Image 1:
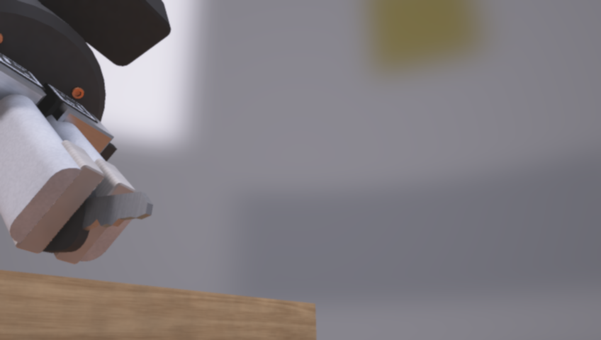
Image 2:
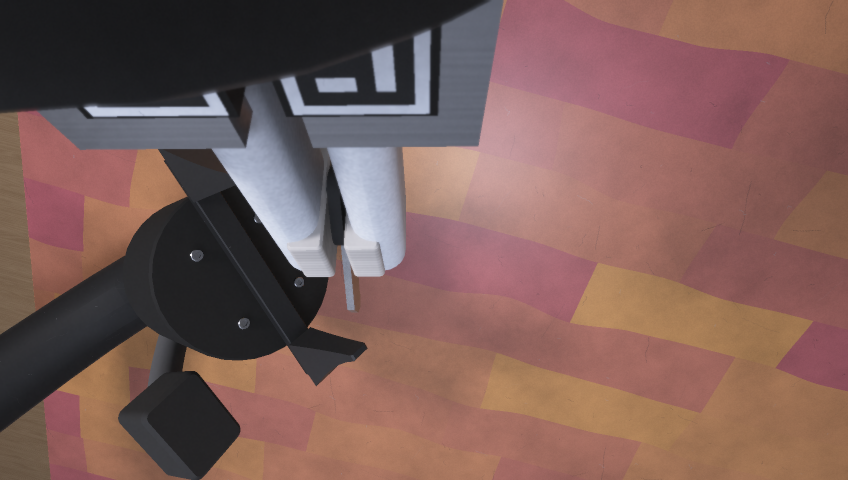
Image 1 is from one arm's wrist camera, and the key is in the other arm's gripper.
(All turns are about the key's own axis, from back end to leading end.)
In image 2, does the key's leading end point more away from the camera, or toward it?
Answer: away
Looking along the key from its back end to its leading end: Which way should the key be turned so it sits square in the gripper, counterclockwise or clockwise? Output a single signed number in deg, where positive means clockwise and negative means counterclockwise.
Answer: -6
